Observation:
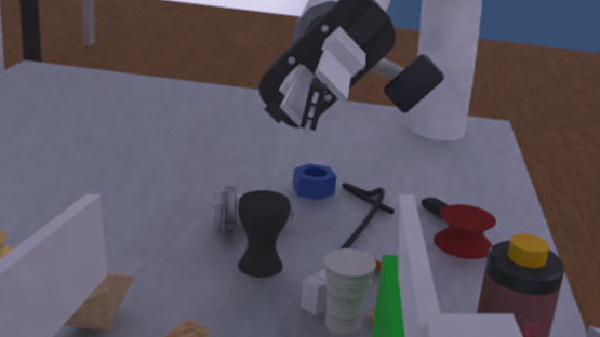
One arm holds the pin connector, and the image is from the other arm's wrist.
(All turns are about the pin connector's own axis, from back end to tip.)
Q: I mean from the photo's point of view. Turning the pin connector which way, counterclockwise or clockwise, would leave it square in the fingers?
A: Clockwise
